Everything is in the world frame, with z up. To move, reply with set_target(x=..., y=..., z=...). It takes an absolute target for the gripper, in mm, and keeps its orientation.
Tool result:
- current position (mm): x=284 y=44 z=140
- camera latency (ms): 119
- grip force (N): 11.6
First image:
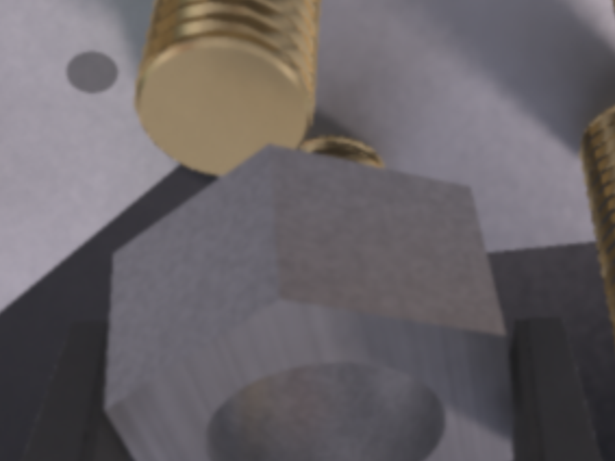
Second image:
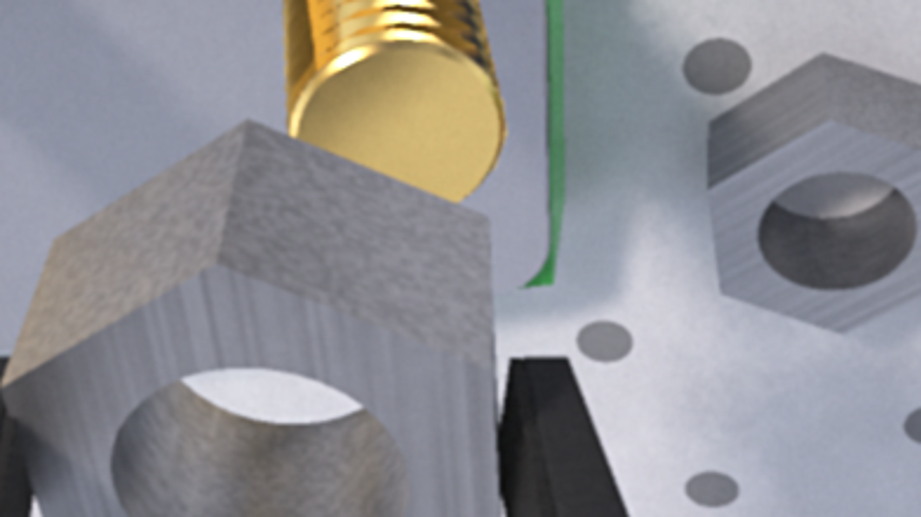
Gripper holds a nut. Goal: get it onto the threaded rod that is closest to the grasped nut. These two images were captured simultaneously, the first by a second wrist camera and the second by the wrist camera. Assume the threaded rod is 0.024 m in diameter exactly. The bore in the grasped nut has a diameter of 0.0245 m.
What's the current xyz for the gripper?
x=284 y=44 z=140

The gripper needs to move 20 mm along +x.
set_target(x=304, y=44, z=140)
